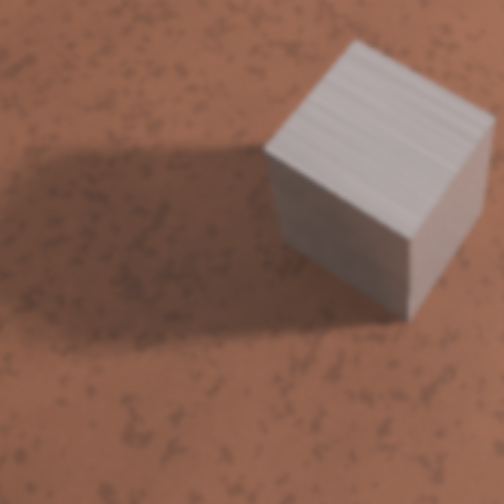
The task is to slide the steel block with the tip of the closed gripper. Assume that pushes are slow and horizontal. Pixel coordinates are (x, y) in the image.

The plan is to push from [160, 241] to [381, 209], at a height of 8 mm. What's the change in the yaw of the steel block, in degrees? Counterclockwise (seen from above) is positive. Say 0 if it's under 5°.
0
